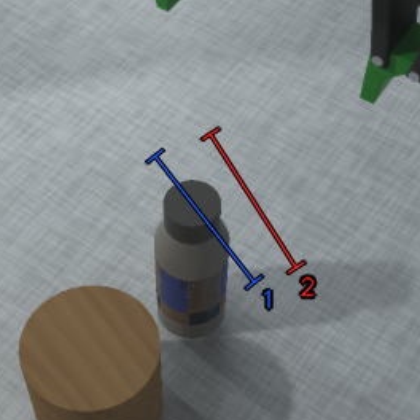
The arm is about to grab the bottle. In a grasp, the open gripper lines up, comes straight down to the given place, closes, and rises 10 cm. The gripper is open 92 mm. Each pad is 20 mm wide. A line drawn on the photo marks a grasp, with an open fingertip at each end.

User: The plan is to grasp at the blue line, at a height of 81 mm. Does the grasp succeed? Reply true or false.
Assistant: true
